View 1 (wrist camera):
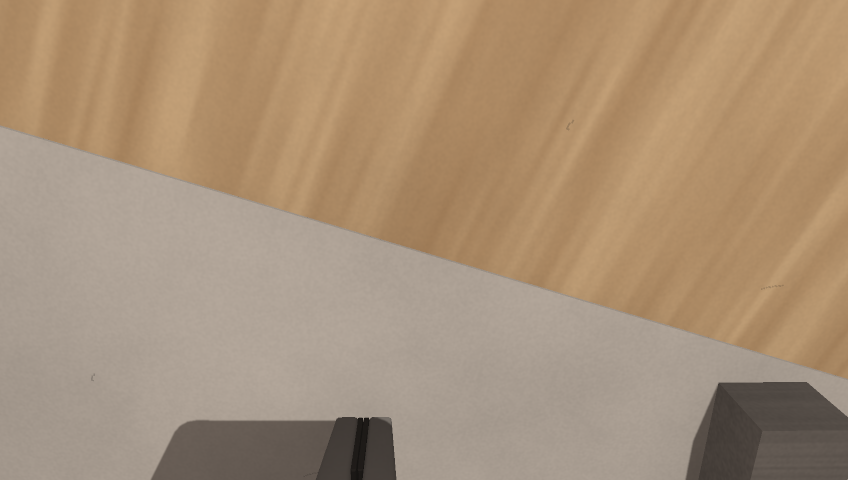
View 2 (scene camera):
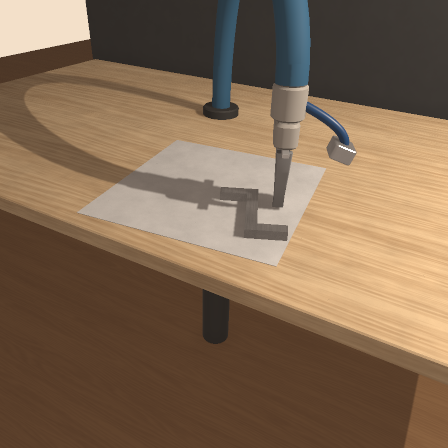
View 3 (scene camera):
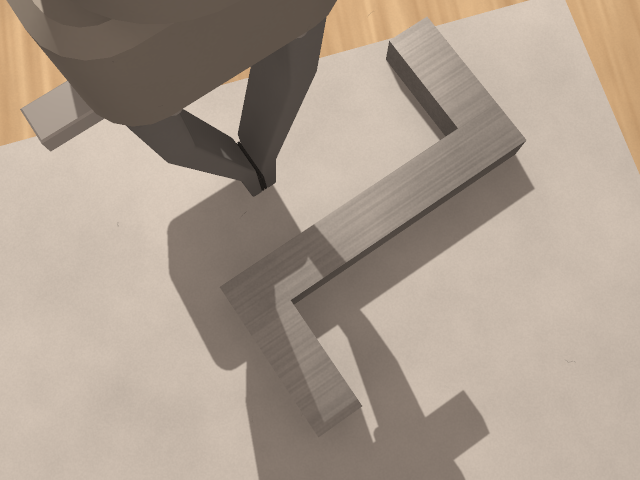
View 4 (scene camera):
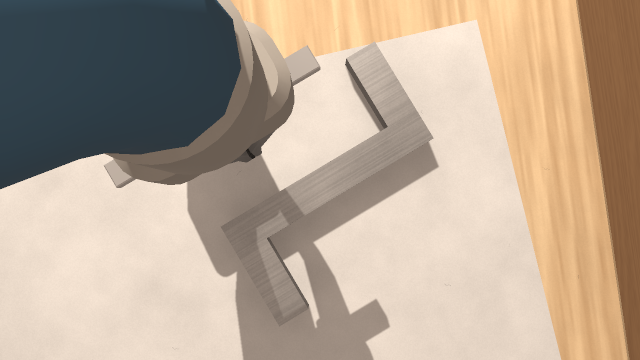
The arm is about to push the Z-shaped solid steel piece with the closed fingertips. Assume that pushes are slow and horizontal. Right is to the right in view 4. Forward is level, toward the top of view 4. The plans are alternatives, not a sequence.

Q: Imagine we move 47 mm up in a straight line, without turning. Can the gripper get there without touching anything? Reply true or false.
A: true

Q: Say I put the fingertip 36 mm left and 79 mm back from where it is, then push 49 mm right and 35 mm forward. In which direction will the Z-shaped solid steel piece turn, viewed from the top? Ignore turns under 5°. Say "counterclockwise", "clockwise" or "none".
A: none

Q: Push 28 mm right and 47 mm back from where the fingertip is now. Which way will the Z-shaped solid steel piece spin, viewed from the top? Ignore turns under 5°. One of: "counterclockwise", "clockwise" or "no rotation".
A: counterclockwise

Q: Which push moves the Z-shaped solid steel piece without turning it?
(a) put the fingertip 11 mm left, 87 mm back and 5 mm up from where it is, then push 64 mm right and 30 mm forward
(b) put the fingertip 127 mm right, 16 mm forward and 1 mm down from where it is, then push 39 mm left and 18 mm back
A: (b)

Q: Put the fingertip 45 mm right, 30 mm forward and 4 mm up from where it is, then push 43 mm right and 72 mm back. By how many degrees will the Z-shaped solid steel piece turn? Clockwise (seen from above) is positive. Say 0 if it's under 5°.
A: 38

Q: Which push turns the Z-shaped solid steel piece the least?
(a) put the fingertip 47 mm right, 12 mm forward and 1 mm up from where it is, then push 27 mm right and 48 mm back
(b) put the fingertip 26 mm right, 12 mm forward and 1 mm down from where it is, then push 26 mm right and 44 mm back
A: (b)

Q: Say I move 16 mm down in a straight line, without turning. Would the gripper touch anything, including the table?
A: Yes.

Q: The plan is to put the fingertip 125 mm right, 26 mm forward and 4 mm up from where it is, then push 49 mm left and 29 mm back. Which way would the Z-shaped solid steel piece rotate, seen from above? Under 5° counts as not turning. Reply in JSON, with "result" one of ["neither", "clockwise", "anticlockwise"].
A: {"result": "neither"}

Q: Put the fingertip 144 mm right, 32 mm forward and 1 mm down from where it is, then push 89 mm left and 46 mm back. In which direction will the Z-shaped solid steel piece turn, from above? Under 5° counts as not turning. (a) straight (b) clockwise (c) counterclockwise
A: a

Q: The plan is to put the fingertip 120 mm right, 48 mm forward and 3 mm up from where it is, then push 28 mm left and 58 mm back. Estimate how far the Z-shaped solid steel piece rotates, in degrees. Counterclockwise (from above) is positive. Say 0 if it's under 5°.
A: -8
